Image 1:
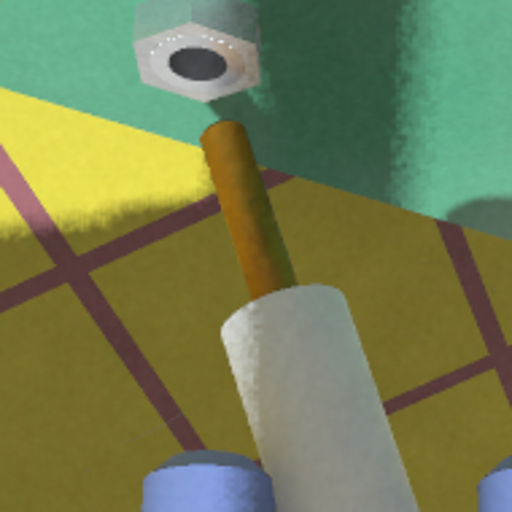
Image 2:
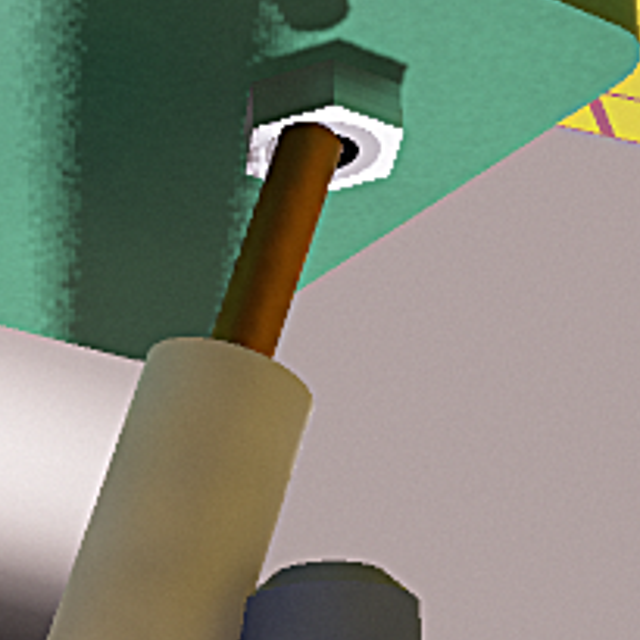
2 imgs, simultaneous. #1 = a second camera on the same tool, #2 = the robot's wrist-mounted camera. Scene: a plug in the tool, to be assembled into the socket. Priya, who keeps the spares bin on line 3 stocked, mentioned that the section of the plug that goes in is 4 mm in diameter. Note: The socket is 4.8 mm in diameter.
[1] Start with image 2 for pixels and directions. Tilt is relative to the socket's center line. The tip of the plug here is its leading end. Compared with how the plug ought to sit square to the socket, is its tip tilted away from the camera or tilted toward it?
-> Away from the camera
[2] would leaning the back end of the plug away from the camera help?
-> yes
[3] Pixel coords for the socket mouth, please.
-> [322, 152]
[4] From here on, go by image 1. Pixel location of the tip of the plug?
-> [220, 129]
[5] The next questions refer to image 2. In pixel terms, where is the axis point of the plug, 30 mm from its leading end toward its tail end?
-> [169, 563]
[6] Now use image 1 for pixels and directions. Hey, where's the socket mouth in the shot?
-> [197, 64]
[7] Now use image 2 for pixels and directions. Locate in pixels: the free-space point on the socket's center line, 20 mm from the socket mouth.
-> [334, 434]
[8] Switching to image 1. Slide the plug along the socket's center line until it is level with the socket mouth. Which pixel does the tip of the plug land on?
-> [221, 105]
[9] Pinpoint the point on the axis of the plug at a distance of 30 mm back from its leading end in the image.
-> [328, 452]
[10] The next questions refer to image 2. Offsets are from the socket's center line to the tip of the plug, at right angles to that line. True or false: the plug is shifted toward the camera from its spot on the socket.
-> True
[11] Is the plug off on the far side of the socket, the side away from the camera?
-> No
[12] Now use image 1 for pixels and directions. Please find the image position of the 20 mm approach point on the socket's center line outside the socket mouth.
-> [187, 290]
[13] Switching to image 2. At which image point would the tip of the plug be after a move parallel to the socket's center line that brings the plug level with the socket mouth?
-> [312, 101]
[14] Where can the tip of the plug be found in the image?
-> [313, 133]
